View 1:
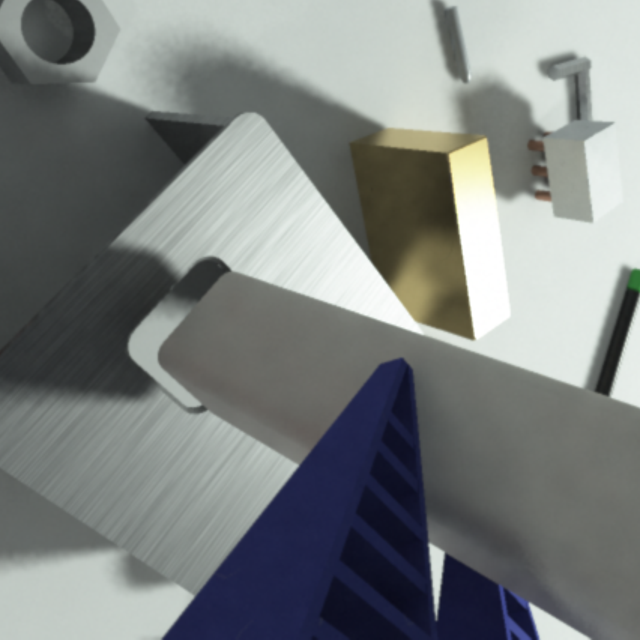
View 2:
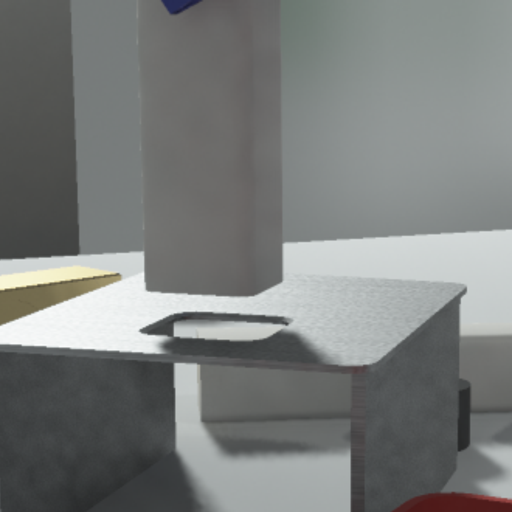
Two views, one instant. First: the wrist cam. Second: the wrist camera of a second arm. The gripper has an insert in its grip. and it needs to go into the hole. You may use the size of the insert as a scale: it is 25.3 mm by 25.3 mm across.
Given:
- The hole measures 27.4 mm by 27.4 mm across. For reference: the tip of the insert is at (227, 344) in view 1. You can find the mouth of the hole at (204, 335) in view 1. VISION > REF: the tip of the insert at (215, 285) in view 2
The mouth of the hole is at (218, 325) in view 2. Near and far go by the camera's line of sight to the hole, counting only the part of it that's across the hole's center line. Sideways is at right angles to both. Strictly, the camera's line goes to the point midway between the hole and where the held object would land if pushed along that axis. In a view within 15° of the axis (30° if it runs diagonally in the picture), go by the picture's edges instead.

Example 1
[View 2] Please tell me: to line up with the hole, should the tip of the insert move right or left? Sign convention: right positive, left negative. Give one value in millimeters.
0
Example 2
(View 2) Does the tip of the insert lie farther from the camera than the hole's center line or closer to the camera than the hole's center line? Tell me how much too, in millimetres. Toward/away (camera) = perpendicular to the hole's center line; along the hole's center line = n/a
0 mm
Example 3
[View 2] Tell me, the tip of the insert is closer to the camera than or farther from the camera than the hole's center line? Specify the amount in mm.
0 mm
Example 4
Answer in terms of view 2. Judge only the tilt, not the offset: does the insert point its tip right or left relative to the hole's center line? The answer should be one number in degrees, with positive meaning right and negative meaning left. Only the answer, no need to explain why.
0
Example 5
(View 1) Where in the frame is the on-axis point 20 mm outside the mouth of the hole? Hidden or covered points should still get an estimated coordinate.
(253, 358)
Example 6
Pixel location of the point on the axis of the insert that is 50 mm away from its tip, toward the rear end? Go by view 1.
(380, 415)
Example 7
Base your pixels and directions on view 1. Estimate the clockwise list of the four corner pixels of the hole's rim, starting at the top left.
(208, 251), (275, 324), (199, 418), (120, 348)
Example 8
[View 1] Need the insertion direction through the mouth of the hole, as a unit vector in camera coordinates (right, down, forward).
[-0.72, -0.11, 0.69]
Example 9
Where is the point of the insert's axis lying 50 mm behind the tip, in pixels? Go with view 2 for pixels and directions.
(211, 57)
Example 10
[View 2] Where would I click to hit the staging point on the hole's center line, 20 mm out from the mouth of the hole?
(216, 237)
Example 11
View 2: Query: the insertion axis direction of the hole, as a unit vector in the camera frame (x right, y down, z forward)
[-0.03, 0.97, 0.22]
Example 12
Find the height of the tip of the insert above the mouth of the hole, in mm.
9 mm
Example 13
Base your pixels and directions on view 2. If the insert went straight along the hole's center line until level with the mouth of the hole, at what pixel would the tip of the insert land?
(216, 325)
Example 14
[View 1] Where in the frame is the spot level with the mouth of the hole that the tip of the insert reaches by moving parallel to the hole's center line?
(206, 334)
